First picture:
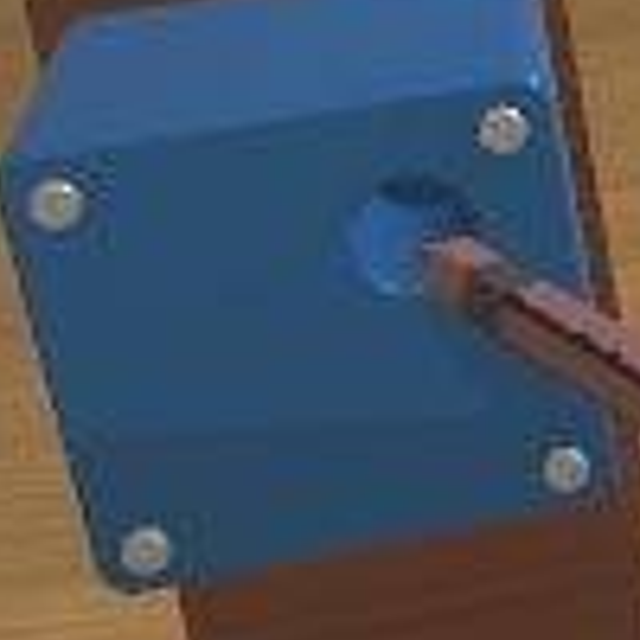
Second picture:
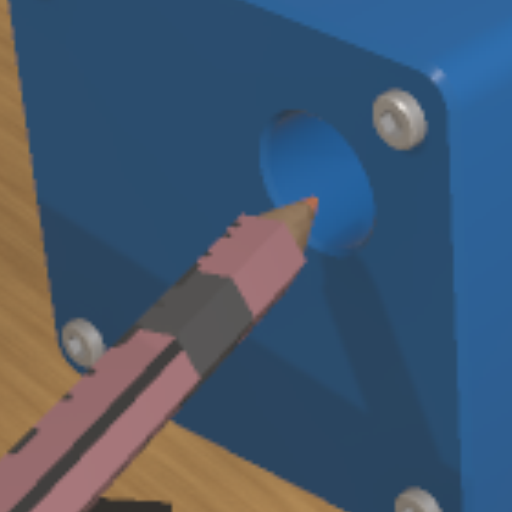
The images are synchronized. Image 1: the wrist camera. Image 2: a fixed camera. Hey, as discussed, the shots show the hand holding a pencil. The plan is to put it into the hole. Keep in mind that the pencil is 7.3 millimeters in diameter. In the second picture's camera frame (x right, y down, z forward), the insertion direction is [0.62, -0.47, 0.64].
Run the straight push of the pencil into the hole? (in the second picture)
Not yet. Tilt the pencil's back end 9 degrees toward the top of the picture and 20 degrees away from the viewer, pivoting on its leading end. Then slide it straight in.
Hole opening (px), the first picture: x=416, y=235
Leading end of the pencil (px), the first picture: x=418, y=249
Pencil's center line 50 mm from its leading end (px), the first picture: x=618, y=370
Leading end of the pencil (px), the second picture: x=314, y=200
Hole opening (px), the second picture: x=316, y=184
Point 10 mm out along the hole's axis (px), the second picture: x=231, y=231
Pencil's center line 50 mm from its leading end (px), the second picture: x=34, y=496
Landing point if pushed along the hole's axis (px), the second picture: x=316, y=198
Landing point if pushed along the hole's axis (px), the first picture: x=418, y=248
